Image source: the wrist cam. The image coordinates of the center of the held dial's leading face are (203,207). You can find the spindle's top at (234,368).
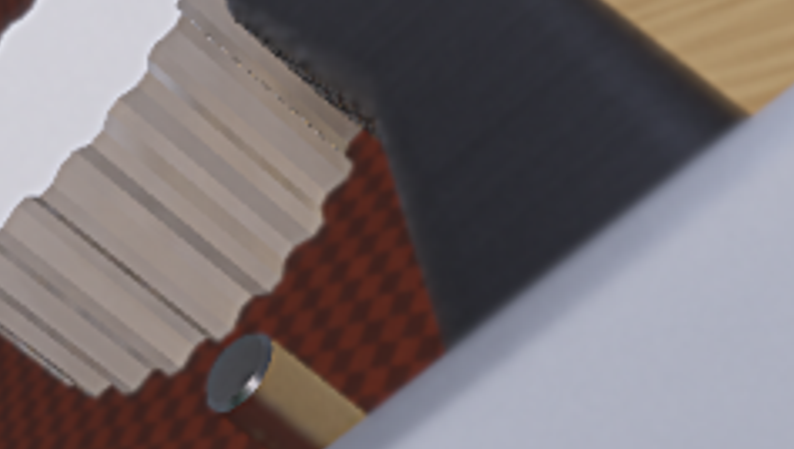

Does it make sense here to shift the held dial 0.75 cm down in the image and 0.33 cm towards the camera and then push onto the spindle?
Yes. It's already straight, so go ahead.
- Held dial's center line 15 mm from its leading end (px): (49,79)
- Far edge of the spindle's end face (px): (220,355)
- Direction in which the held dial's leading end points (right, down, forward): [0.73, 0.62, 0.30]
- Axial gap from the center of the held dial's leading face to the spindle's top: 0.81 cm
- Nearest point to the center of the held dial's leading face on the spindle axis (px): (152,304)
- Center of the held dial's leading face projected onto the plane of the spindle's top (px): (280,271)
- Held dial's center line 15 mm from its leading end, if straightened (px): (49,81)
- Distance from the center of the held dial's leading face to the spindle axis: 0.82 cm
